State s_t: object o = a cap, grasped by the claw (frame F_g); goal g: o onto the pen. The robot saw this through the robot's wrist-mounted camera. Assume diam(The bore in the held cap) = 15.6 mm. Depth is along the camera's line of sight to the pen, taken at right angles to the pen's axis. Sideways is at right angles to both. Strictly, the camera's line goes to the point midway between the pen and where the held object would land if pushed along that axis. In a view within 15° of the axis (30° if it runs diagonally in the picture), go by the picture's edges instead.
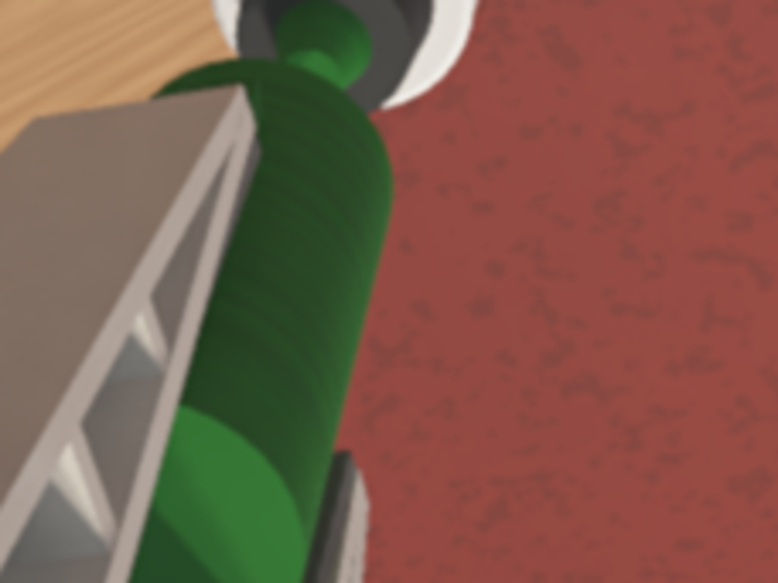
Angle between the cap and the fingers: 3.4 deg
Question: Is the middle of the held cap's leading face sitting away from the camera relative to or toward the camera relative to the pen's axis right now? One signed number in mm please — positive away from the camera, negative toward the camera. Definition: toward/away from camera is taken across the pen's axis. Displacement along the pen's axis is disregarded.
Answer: +2
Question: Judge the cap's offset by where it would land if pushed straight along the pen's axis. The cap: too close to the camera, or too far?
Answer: Too far
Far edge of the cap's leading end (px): [218, 291]
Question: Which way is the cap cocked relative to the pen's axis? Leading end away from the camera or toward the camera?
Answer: Away
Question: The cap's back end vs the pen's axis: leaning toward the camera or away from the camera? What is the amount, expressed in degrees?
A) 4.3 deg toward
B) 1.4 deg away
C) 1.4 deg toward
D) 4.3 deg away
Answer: A
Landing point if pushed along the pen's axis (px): [291, 91]
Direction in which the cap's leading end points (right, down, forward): [-0.03, -0.46, 0.89]
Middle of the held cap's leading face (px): [258, 180]
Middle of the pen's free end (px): [311, 77]
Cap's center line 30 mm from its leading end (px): [185, 393]
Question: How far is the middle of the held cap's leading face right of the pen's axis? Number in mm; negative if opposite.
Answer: -1
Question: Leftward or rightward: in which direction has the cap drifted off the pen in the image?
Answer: Leftward
